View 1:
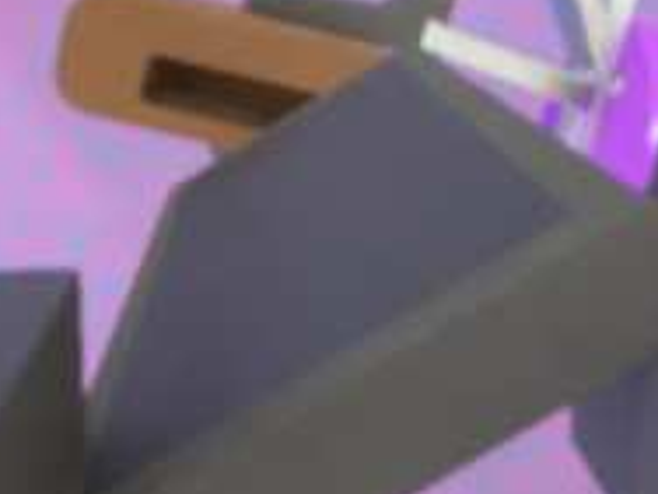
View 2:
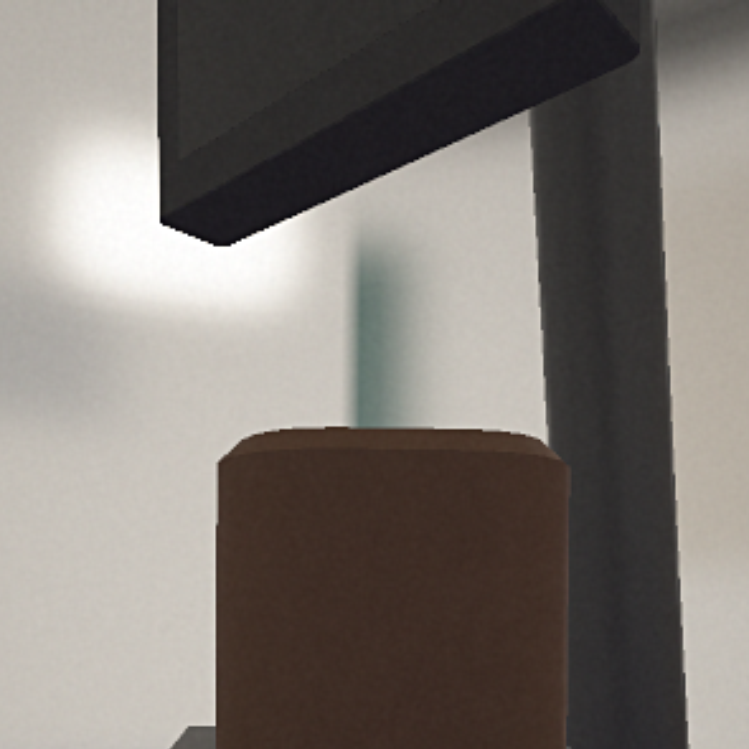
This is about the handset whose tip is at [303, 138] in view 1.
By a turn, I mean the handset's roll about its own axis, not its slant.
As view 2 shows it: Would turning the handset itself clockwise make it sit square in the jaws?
no
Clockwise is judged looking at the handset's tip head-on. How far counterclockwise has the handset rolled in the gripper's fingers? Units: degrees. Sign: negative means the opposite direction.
-31
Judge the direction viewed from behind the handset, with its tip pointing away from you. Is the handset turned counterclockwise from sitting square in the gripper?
yes
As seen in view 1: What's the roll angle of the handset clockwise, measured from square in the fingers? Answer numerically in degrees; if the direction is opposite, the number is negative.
-31
